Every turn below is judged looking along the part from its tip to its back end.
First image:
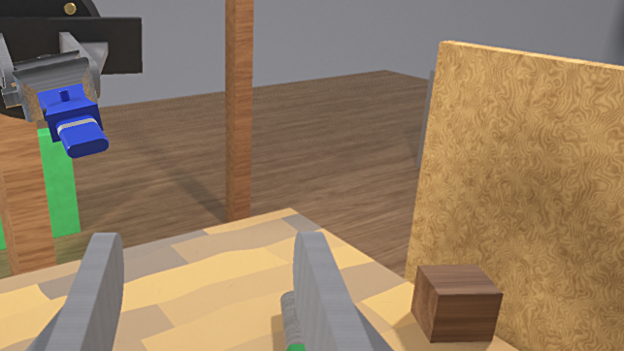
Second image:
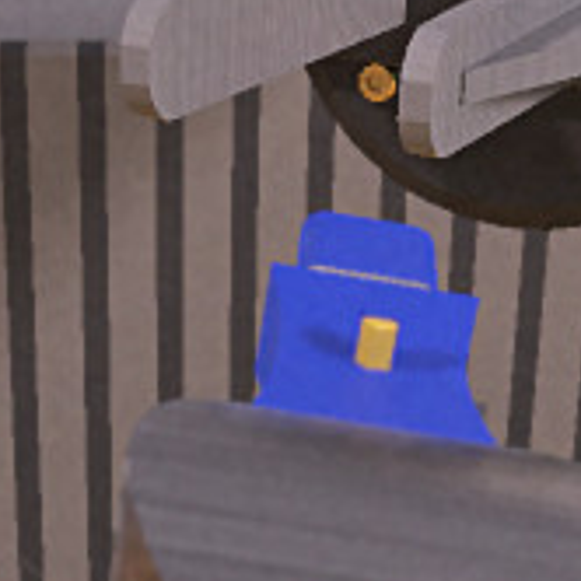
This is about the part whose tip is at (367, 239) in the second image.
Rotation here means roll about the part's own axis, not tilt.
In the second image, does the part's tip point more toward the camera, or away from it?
Away
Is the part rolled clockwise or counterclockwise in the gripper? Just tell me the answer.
Counterclockwise
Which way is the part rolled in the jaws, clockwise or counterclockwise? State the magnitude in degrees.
10° counterclockwise
